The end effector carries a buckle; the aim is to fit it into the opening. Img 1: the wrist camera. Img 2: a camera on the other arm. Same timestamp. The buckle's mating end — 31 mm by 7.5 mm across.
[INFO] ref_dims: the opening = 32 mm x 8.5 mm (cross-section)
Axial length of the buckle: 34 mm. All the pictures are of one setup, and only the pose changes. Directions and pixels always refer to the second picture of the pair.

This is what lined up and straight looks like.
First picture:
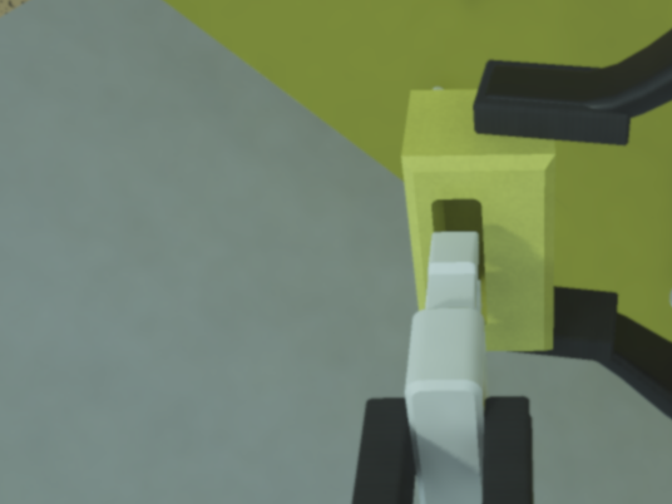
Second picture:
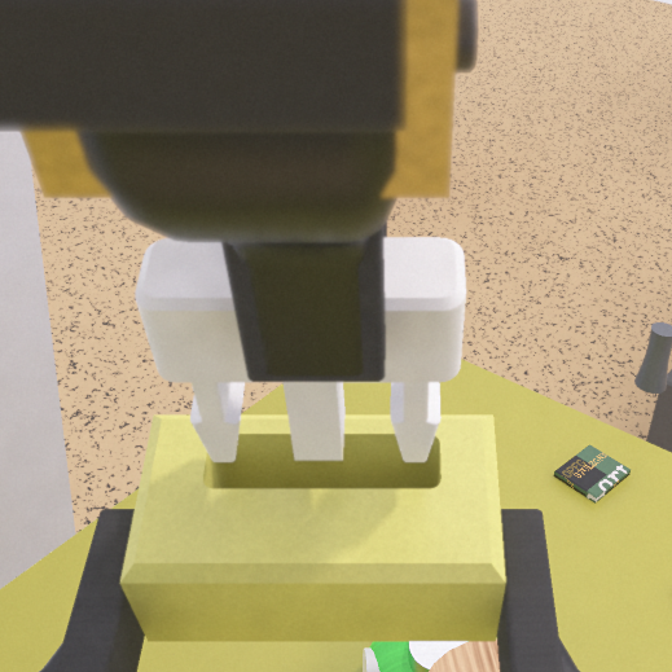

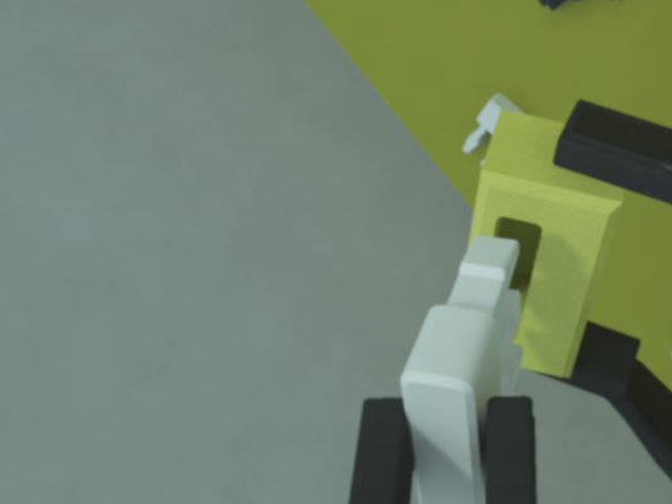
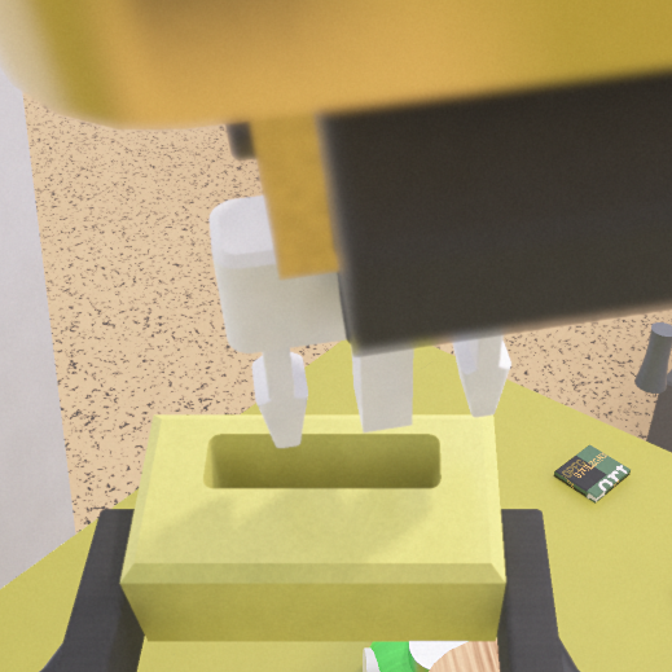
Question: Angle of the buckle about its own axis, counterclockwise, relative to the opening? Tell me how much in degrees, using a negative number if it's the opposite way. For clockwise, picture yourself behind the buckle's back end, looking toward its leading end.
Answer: +11
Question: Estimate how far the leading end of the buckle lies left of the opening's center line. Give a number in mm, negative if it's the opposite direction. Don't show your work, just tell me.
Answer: -8.3
